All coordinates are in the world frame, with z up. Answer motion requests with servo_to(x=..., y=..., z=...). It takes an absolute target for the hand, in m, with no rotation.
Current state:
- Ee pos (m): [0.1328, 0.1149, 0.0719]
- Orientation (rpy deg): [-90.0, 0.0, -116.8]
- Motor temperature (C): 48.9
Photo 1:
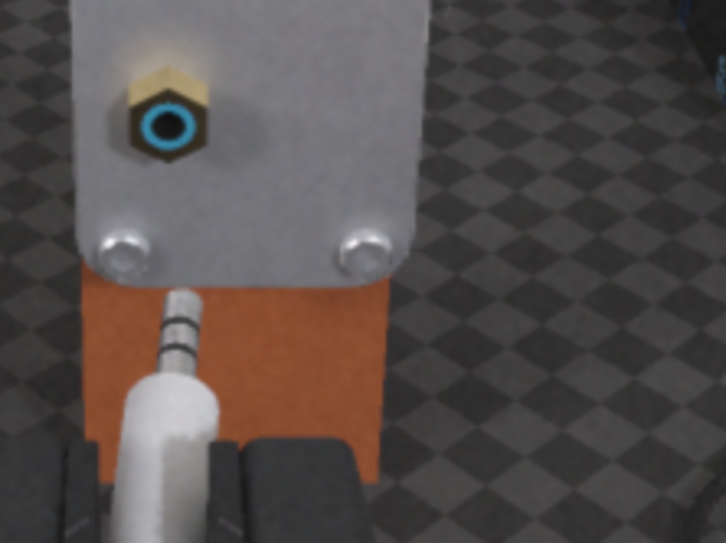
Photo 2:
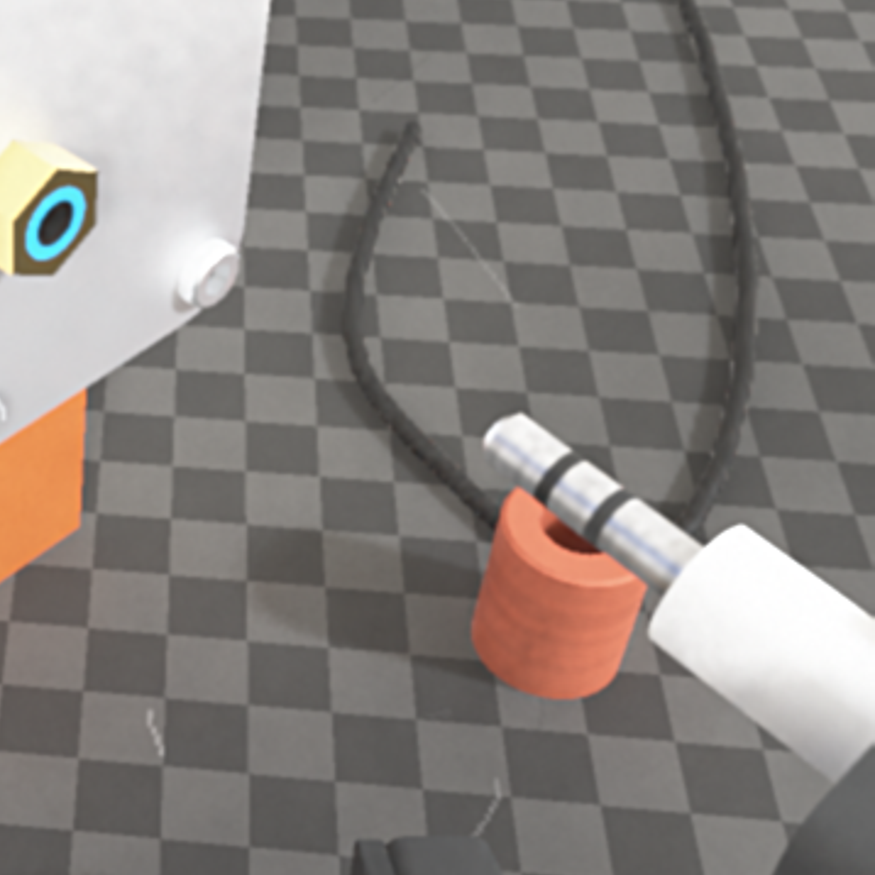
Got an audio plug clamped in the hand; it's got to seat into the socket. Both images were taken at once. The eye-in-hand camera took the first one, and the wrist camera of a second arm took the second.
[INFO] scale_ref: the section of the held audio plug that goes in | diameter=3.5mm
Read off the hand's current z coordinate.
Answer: 0.0719
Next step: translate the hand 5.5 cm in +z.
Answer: servo_to(x=0.1328, y=0.1149, z=0.1269)
